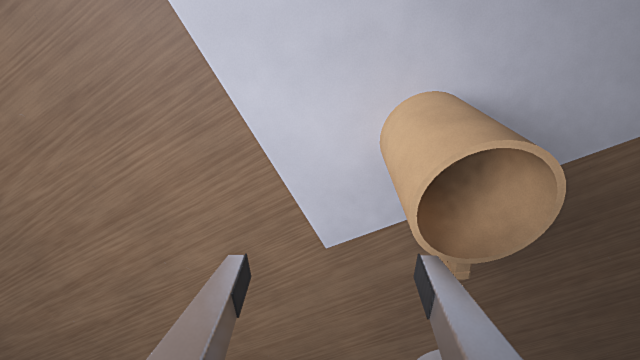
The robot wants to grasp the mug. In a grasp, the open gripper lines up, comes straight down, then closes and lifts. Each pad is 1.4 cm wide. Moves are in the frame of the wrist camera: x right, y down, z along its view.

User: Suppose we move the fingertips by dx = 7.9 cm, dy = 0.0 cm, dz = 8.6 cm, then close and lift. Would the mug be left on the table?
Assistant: No.
